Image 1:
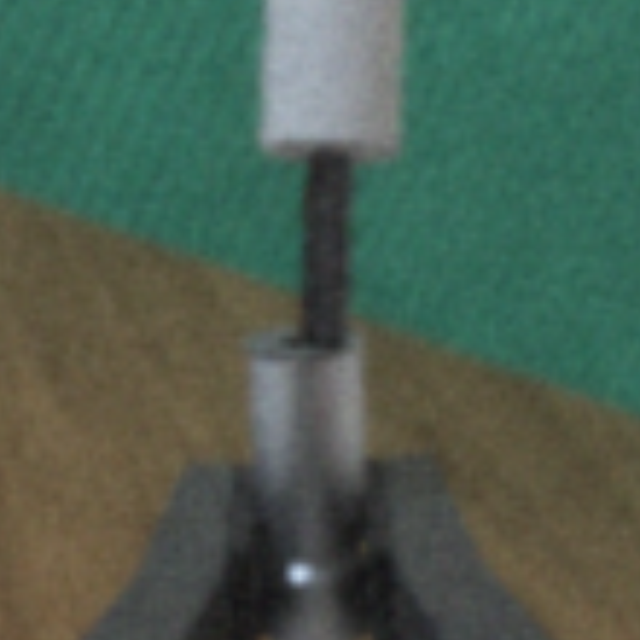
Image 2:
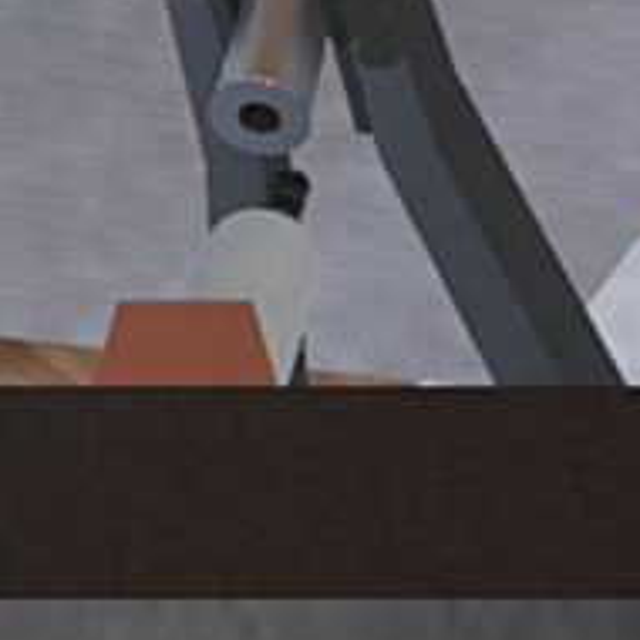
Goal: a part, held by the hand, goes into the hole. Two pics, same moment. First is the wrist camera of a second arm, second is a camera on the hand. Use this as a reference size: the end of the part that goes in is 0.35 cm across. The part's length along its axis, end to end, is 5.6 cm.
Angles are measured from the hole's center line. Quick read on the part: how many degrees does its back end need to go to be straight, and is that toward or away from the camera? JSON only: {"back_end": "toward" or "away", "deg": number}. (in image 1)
{"back_end": "toward", "deg": 20}

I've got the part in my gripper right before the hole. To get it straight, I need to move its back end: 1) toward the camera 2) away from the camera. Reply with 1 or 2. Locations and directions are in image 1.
1

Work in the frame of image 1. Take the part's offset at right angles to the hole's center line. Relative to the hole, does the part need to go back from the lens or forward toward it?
Back from the lens, 6.9 mm.

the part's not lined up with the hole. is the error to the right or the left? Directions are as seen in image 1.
to the right

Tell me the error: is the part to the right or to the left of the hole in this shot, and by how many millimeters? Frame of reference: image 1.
To the right, 1.4 millimeters

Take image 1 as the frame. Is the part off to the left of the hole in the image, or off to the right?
It's off to the right.

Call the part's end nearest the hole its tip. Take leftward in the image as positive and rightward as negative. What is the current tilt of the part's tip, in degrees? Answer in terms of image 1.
4°

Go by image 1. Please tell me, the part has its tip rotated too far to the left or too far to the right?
Too far to the left.
